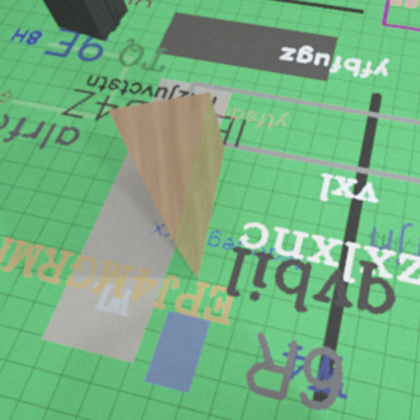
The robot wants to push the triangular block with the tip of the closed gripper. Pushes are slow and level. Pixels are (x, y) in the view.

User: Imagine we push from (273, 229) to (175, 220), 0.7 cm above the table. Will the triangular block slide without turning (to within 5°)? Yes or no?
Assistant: No

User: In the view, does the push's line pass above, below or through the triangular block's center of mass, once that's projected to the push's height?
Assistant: Below it
